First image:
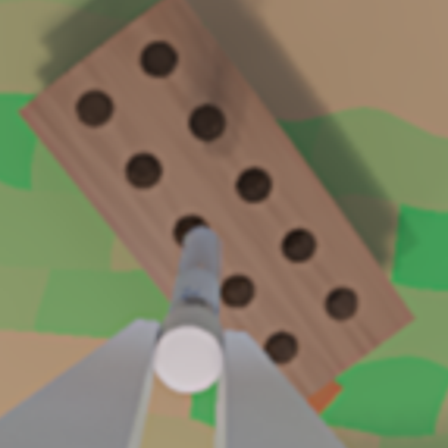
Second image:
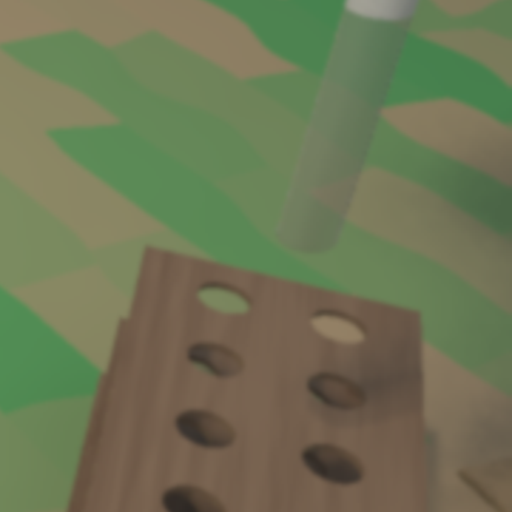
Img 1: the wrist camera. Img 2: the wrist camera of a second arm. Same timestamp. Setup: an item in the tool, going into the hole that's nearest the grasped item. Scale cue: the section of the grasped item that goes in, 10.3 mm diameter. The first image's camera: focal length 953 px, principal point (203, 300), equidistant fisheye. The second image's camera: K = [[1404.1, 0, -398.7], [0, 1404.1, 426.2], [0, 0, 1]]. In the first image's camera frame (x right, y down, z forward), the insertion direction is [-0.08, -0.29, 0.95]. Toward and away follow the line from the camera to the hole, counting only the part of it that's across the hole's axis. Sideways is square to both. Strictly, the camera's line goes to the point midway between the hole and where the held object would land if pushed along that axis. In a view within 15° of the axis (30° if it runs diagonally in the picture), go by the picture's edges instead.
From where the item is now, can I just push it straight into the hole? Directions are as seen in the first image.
No. Tilt the item's back end 6 degrees to the right, pivoting on its tip. Move the item 0.0063 m toward the bottom of the picture. Then slide it straight in.
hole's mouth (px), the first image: (191, 232)
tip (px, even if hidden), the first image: (202, 245)
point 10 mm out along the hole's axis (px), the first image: (193, 239)
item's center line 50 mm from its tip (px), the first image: (195, 298)
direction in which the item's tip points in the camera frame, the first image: [0.03, -0.29, 0.96]
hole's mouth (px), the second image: (205, 428)
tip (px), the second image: (305, 240)
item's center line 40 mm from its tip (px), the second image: (371, 32)
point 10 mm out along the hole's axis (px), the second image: (221, 391)
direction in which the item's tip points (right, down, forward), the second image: [0.02, 0.80, 0.60]
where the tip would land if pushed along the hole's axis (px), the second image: (226, 419)
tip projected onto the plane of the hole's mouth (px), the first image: (191, 212)
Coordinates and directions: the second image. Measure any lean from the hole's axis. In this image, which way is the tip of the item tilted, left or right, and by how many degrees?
Right, 5 degrees
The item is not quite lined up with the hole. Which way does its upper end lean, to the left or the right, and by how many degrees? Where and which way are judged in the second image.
To the left, 5°
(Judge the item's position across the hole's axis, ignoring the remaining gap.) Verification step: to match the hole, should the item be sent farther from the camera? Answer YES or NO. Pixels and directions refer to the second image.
NO
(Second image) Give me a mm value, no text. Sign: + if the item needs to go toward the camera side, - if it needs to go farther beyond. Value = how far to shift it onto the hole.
5.5
